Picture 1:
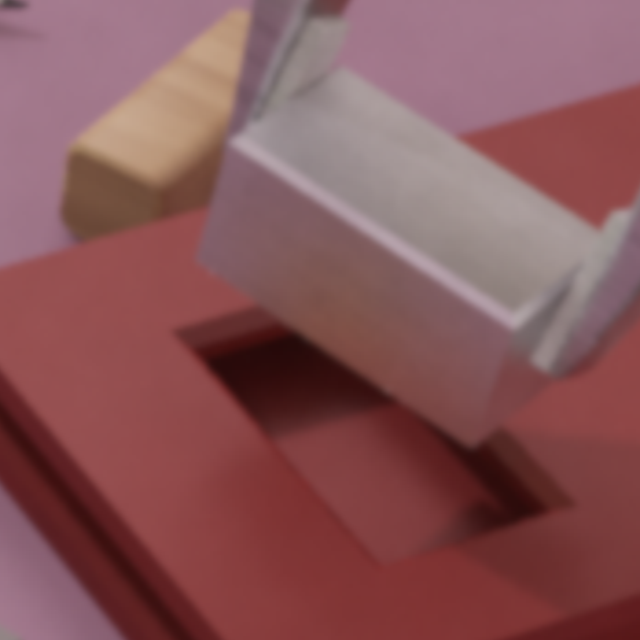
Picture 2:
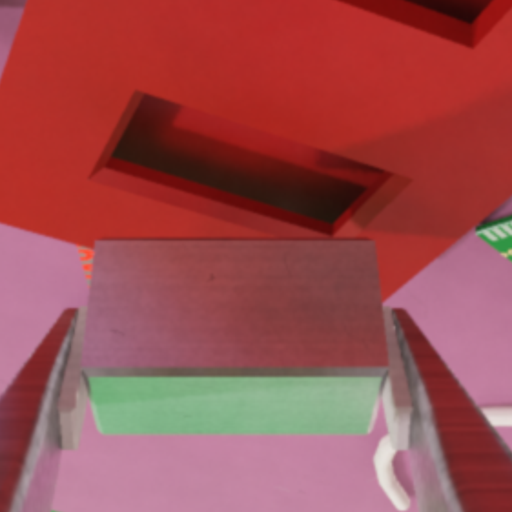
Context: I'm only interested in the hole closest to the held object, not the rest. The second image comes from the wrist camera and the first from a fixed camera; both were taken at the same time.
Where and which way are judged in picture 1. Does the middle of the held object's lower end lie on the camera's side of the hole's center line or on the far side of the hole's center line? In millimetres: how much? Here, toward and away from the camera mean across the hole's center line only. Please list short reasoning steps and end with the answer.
Picture 1: leading end at [382, 318], hole at [369, 416]
Picture 2: leading end at [235, 271], hole at [245, 179]
Let g be the gap along the axis, d the offset away from picture 1's camera, and s the offset to the right in picture 1
s ≈ -0.6 mm
In picture 1 it looks 11.5 mm out along the axis: 0.77 g + 0.64 d = 11.5
In picture 2 it looks 13.8 mm out along the axis: 0.84 g - 0.46 d - 0.29 s = 13.8
Solving: g = 15.7 mm, d = -0.9 mm
So: 0.9 mm to the camera's side

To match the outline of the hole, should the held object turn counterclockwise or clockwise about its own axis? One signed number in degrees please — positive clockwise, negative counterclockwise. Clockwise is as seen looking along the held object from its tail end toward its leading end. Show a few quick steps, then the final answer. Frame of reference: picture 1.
Across its leading end, its midline runs from [253, 231] to [515, 407]
Matched to the hole, that would run from [297, 212] to [471, 428]
So it's rolled about 21° counterclockwise
So: 21

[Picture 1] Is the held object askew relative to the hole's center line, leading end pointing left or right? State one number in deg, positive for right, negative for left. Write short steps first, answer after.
Leading end at [382, 318]
20 mm back along its center line: [424, 190]
If it were straight, that would be at [407, 182]
The difference has a component of 17.9 px right
At about 8.93 px/mm, that's 17.9 / 8.93 = 2.0 mm
Its tail end leans asin(2.0 / 20) = 6° that way, so its leading end points left
So: -6

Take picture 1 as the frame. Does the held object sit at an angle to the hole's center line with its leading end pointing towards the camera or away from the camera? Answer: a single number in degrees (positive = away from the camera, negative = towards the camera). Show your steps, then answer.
If it were straight, the held object would be seen about 51° from end-on
It's seen about 49° from end-on
Its tail end leans 51 - 49 = 2° towards the camera, so its leading end points away from the camera
So: 2
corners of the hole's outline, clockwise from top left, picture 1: [192, 336], [356, 287], [554, 499], [384, 554]
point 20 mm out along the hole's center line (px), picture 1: [393, 285]
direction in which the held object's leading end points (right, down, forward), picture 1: [-0.11, 0.73, 0.67]
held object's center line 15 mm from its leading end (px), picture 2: [235, 368]
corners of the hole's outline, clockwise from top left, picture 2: [143, 101], [396, 181], [331, 246], [101, 177]
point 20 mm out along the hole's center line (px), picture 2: [232, 294]
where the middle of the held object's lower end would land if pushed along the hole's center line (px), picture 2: [245, 183]
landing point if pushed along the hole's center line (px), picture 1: [364, 420]
